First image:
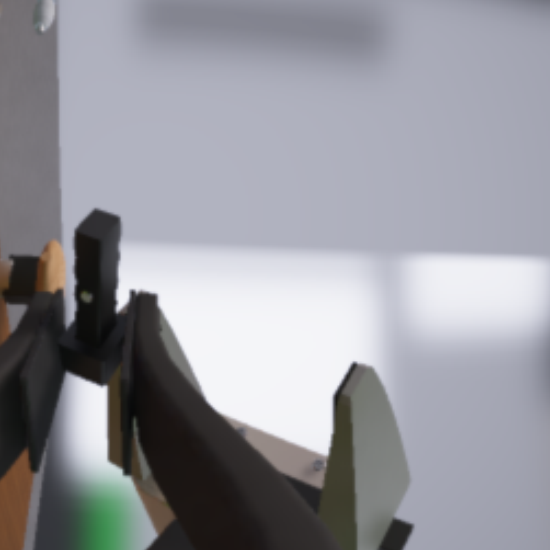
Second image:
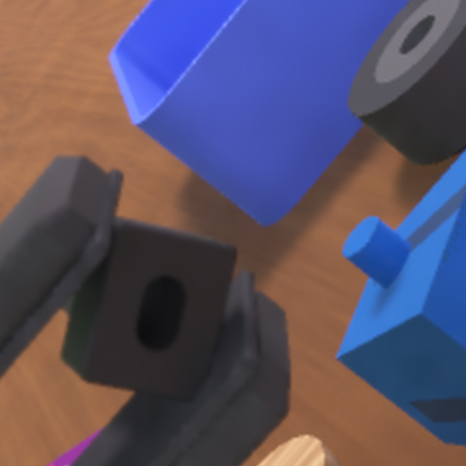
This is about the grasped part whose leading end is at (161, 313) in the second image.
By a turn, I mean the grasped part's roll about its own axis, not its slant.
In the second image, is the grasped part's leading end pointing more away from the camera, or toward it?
toward
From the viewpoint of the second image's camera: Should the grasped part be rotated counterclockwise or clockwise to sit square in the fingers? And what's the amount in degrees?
24 degrees clockwise
